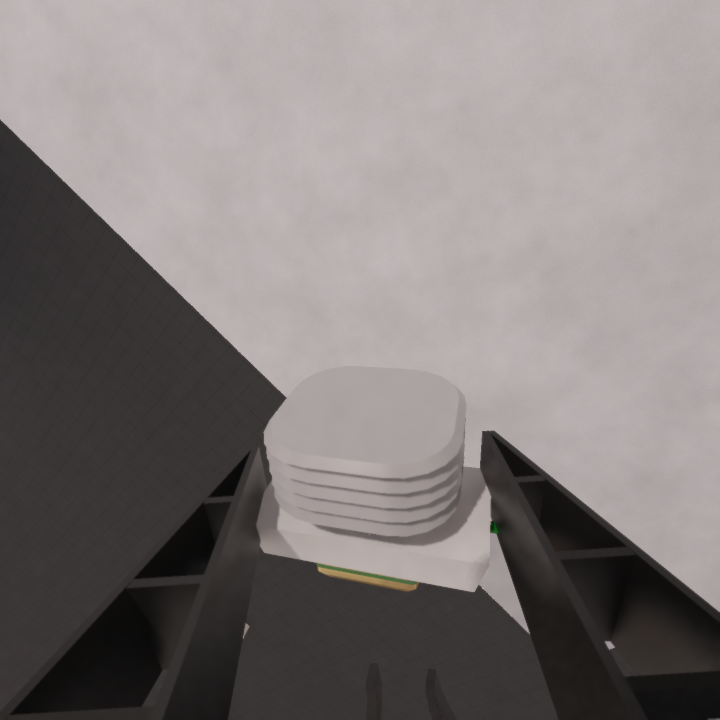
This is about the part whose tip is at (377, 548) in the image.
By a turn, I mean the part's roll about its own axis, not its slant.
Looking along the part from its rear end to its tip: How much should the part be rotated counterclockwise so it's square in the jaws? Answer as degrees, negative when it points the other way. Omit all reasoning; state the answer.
+16

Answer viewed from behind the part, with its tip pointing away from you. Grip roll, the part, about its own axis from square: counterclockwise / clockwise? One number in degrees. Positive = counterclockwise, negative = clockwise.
-16
